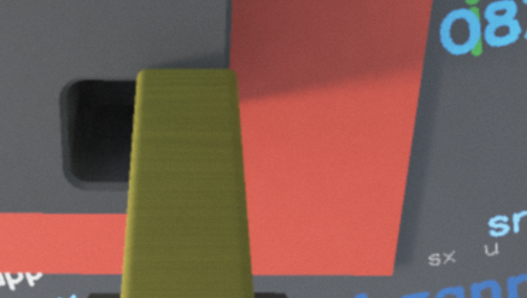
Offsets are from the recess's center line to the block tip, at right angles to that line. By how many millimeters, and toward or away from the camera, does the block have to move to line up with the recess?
5.6 mm away from the camera.

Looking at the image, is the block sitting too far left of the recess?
No

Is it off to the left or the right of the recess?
right

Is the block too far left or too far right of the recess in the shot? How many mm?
Right, 11.9 mm
